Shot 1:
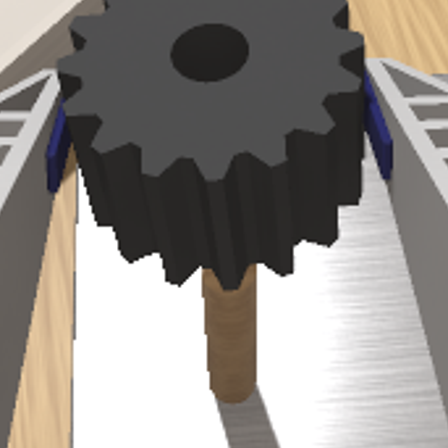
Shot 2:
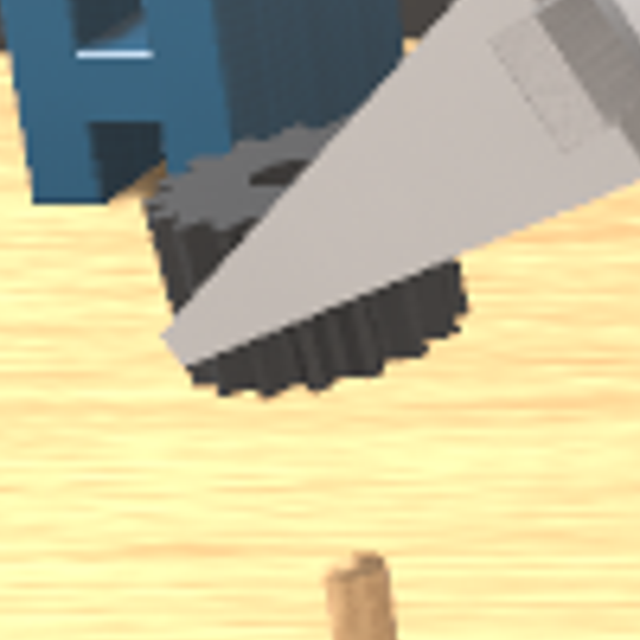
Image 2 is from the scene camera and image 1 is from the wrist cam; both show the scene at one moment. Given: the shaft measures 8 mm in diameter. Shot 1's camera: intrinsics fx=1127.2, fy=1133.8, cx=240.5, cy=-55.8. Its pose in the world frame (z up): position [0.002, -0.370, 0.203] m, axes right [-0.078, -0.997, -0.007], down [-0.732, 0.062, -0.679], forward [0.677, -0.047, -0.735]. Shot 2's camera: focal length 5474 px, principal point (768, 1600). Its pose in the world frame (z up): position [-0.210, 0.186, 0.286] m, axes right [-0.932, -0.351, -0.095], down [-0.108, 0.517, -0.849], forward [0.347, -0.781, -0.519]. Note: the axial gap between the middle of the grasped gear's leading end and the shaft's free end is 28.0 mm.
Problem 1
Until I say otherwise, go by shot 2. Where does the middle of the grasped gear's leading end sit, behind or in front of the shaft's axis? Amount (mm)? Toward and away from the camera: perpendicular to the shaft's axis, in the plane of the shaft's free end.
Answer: in front, 0.4 mm
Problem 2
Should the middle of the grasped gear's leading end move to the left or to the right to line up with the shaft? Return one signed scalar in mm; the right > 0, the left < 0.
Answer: -0.7
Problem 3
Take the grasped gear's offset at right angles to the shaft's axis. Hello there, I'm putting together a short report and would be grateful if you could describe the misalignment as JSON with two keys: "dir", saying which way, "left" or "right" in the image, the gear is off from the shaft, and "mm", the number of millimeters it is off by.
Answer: {"dir": "right", "mm": 0.7}
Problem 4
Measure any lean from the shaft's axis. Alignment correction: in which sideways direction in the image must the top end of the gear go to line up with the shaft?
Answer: Right
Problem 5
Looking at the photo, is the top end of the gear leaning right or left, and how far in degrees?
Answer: Left, 6°
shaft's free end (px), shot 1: (228, 267)
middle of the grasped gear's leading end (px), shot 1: (225, 165)
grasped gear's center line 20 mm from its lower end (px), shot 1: (210, 54)
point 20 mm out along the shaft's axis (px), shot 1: (226, 193)
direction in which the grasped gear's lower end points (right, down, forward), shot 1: [0.08, 0.74, 0.67]
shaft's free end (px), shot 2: (354, 566)
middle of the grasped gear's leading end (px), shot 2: (328, 340)
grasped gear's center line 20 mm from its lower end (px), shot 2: (286, 176)
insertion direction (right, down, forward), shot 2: [0.09, 0.85, 0.52]
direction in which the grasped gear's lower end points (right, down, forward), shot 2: [0.20, 0.82, 0.53]
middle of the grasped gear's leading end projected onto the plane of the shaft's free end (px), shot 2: (360, 566)
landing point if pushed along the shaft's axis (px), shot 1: (228, 272)
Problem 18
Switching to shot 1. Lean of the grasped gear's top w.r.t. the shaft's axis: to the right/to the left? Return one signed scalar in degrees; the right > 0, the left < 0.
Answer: -4
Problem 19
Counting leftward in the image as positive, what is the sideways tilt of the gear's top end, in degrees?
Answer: 4°
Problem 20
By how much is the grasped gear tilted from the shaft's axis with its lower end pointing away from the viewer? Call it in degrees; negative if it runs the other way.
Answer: -5
